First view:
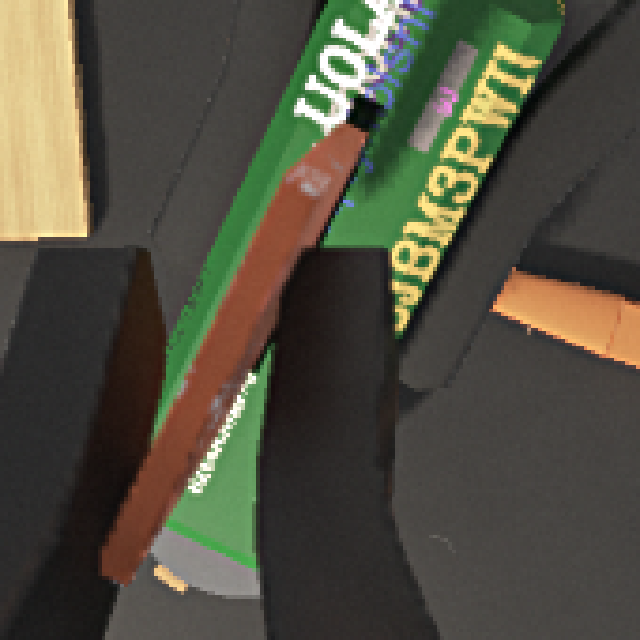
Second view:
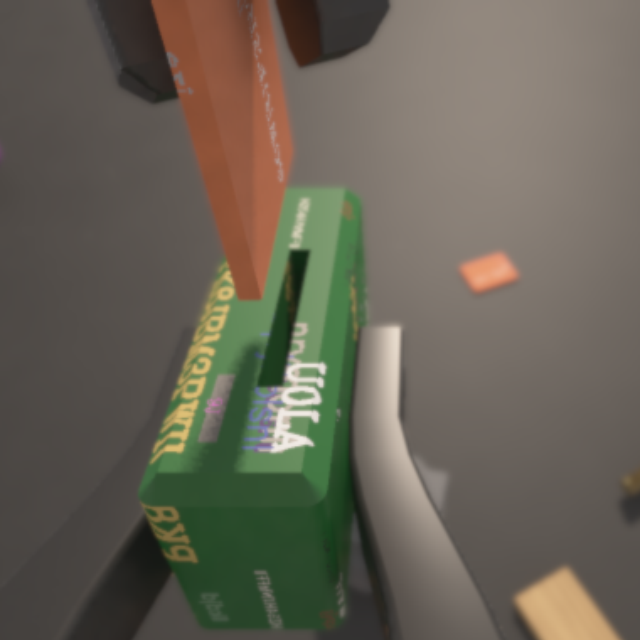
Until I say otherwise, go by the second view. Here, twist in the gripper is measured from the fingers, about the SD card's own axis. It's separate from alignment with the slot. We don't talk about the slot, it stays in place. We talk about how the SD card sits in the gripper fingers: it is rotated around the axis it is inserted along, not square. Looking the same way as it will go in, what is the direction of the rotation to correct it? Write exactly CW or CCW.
CCW
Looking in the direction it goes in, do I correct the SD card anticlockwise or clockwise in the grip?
anticlockwise
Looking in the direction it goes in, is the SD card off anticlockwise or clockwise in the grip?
clockwise
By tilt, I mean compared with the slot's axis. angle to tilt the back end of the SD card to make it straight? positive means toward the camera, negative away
-6°
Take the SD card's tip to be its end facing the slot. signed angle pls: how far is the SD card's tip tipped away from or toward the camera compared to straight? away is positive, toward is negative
+6°
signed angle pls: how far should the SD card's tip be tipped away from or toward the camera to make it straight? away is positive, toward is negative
-6°
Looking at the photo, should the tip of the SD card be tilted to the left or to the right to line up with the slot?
To the left.
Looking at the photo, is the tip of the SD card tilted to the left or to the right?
To the right.
